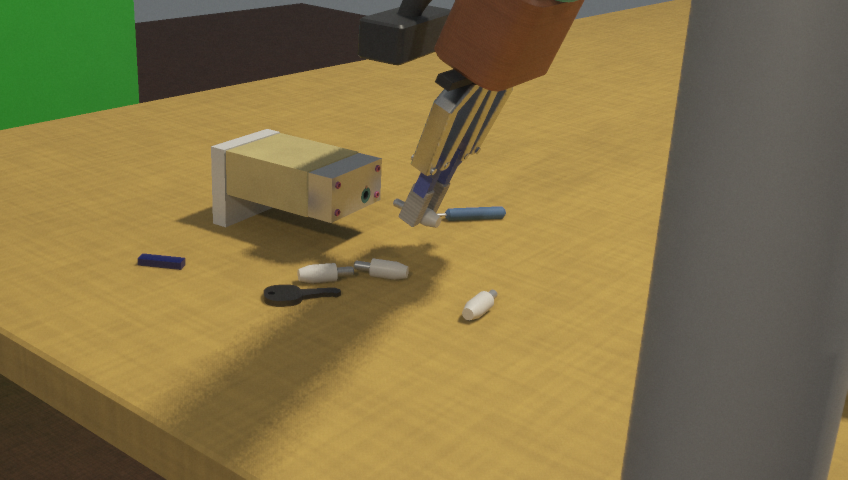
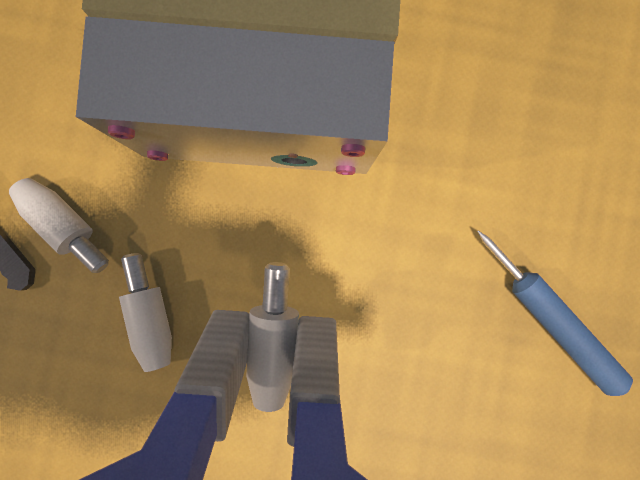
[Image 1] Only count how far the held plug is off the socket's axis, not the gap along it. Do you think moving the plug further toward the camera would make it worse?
Yes
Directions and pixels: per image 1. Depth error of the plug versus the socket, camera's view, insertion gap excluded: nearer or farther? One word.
nearer
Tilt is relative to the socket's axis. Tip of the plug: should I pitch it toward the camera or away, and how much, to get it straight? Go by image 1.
Away, 4°
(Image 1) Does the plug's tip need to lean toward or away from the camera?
It needs to lean away from the camera.
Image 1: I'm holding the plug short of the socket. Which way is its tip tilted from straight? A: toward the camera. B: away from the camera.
A
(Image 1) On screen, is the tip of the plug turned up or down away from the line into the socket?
up
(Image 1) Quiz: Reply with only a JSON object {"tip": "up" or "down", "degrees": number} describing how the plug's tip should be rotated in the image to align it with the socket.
{"tip": "down", "degrees": 10}
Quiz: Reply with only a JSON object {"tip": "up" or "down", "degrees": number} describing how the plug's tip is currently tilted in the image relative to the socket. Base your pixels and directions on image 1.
{"tip": "up", "degrees": 10}
